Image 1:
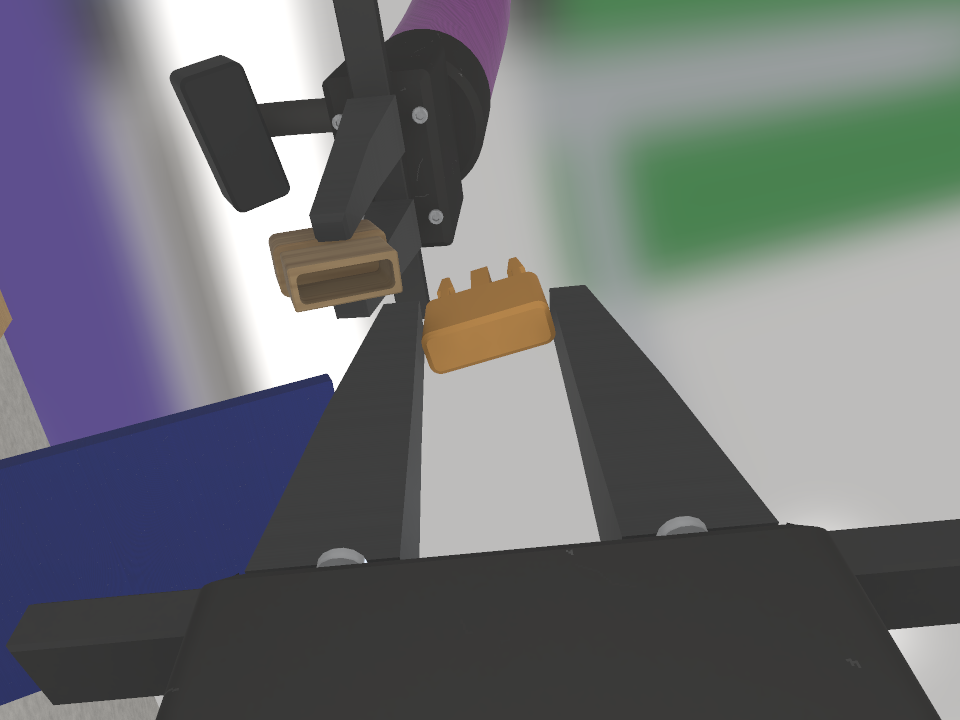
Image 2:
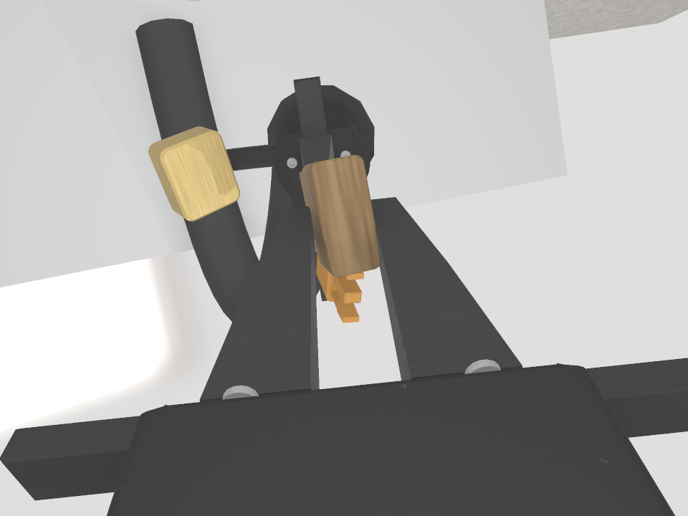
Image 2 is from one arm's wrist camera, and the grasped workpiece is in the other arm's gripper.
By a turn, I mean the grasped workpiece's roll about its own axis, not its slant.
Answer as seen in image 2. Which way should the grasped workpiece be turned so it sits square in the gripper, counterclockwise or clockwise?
Counterclockwise
